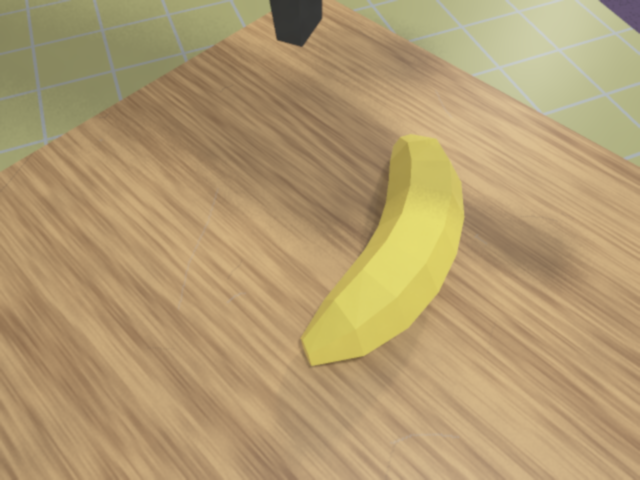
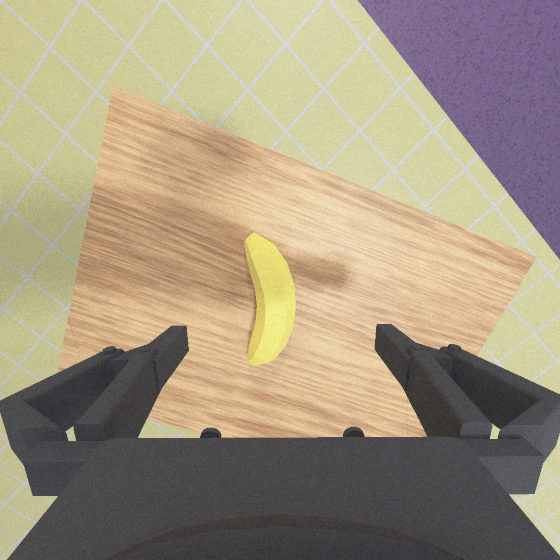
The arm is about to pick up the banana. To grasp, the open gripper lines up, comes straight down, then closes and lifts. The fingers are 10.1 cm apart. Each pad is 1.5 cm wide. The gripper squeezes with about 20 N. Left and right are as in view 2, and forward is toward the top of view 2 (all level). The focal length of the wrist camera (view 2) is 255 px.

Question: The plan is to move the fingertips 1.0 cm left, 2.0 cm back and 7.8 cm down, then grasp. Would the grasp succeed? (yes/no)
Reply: yes

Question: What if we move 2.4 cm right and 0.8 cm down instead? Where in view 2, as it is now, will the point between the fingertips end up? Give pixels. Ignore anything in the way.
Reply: (322, 331)

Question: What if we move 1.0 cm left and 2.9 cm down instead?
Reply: (265, 318)

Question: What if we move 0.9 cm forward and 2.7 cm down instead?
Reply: (281, 306)

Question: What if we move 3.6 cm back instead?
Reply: (281, 395)

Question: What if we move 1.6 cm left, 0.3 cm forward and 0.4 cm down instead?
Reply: (251, 329)

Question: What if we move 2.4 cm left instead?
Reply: (236, 337)

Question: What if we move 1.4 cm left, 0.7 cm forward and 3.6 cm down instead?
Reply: (259, 303)

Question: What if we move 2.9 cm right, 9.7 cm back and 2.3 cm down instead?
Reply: (322, 449)
